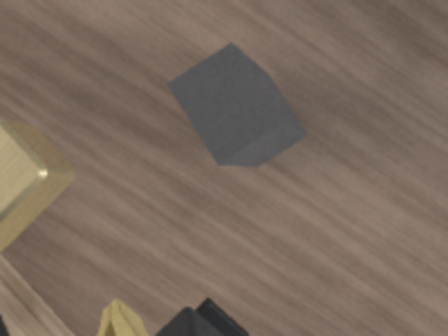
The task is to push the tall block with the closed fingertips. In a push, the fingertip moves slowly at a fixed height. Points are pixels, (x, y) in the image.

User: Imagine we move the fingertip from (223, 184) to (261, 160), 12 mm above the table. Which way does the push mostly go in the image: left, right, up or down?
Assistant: right

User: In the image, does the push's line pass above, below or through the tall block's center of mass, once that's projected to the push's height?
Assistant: Below it

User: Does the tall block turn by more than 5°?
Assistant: Yes.
